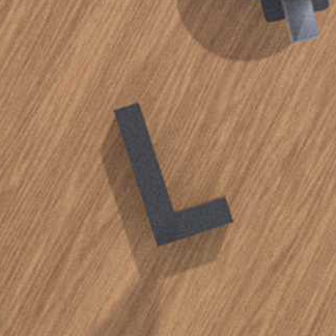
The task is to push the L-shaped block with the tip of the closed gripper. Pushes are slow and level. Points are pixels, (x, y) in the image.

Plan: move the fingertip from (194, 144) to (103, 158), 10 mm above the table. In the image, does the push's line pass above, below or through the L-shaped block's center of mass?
Above it

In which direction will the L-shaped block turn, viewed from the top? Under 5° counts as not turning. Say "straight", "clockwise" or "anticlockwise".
anticlockwise
